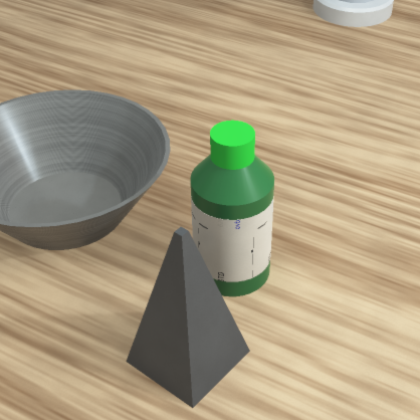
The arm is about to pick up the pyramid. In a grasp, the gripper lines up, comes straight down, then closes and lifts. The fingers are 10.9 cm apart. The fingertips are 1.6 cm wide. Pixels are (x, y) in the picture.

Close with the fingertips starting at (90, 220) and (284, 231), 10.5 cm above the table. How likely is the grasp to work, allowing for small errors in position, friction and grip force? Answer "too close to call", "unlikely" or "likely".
too close to call
